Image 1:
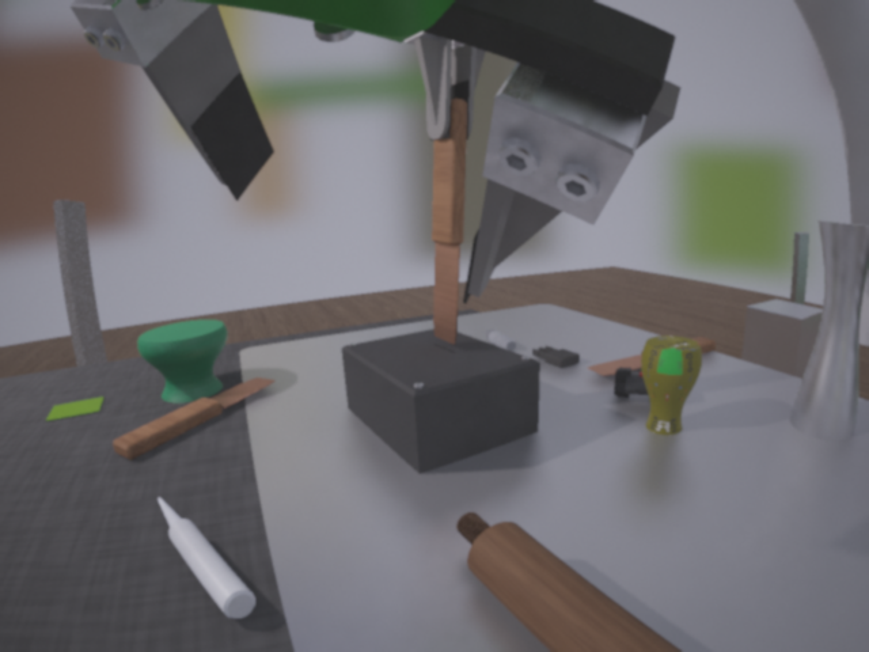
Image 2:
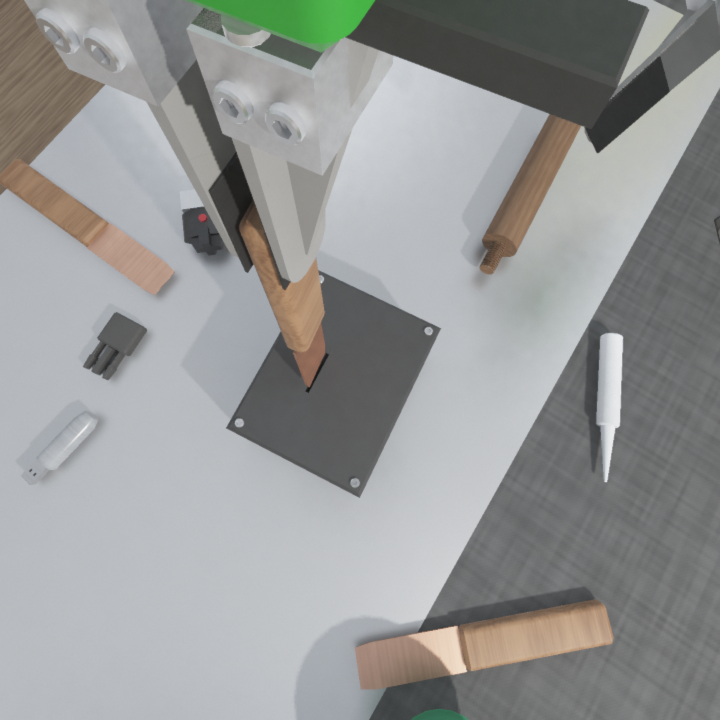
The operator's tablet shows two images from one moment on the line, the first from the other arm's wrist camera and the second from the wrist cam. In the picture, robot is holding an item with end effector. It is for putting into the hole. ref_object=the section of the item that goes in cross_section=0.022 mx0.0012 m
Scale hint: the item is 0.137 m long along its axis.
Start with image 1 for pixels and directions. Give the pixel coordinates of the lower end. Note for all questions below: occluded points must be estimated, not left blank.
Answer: (444, 340)

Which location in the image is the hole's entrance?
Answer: (444, 348)

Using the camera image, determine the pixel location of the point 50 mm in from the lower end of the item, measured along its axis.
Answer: (447, 255)

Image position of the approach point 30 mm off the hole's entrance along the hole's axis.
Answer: (442, 298)

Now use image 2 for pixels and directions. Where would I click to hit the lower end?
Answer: (316, 369)

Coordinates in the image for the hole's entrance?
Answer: (317, 372)

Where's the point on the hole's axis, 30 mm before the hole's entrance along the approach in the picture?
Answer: (312, 359)

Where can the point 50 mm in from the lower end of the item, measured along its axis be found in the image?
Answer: (307, 334)

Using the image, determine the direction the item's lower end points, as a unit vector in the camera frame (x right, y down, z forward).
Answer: [-0.01, 0.31, 0.95]

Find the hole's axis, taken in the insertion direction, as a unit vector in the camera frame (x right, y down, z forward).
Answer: [-0.01, 0.23, 0.97]

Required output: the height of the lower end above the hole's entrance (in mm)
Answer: 5.0 mm

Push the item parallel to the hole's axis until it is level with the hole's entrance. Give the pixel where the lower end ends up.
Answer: (317, 371)

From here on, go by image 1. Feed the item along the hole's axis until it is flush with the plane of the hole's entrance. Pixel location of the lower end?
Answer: (445, 348)

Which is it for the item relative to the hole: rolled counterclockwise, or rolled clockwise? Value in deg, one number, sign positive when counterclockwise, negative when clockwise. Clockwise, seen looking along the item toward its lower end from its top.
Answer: +4.8

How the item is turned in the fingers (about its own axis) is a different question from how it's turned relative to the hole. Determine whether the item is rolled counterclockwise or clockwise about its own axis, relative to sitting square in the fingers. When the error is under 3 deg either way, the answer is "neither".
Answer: counterclockwise

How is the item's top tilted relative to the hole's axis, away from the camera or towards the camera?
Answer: towards

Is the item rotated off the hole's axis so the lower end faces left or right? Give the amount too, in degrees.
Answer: left, 4.0 deg

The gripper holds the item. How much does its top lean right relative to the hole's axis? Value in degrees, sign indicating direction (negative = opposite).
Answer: +4.0
